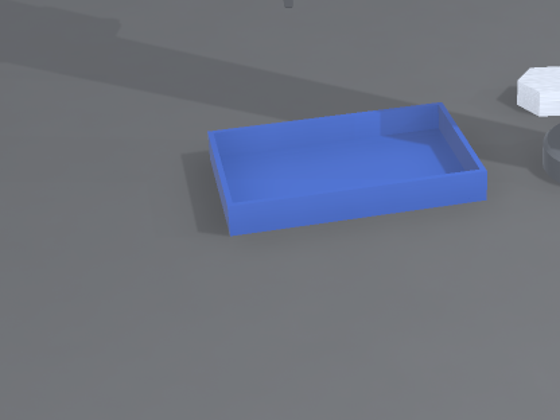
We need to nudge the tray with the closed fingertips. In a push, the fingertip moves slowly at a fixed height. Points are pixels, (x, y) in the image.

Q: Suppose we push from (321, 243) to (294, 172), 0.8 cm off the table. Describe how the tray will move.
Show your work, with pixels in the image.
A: In the image, it goes mostly up.
The center of mass is at (343, 171).
The push's line passes left of the center of mass.
Pushing up, left of the center of mass, turns it clockwise.
Answer: It slides, and turns clockwise by about 30° (seen from above).
